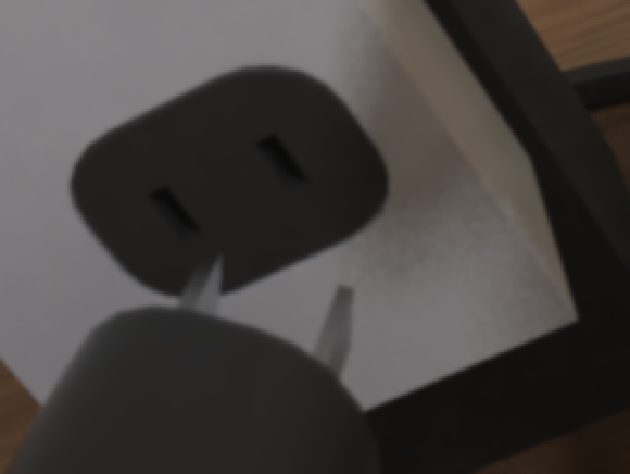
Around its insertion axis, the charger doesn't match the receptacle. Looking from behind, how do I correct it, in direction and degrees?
Counter-clockwise by 33°
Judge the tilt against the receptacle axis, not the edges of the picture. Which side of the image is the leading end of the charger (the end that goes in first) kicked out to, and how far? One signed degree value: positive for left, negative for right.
-18°
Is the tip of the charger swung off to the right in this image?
Yes.
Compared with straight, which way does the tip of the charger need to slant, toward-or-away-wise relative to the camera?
Toward the camera
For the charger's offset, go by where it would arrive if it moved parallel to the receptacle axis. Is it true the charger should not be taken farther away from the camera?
Yes
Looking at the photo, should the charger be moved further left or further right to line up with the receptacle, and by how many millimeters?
Further left, 4.4 mm
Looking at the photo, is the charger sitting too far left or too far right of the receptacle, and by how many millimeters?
Too far right, 4.4 mm
